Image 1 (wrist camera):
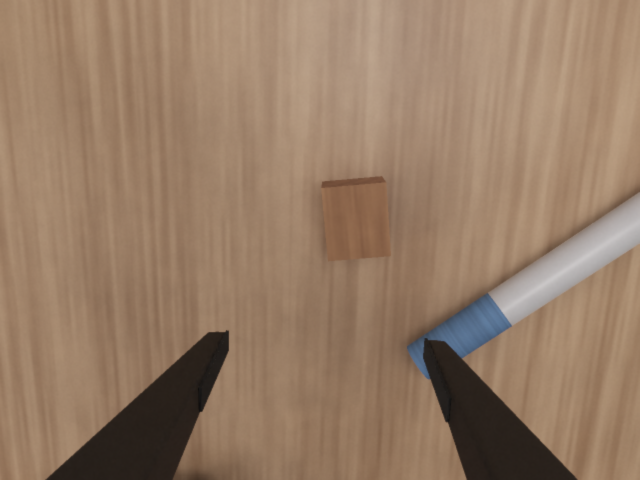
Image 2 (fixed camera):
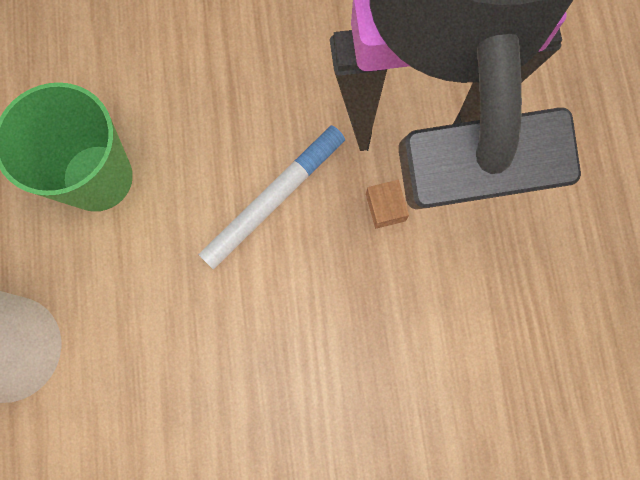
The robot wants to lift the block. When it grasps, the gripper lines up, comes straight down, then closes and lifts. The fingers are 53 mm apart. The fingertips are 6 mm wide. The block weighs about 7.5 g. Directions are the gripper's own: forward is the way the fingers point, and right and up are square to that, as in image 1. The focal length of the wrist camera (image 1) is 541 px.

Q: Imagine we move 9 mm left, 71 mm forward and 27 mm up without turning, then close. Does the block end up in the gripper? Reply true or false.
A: false
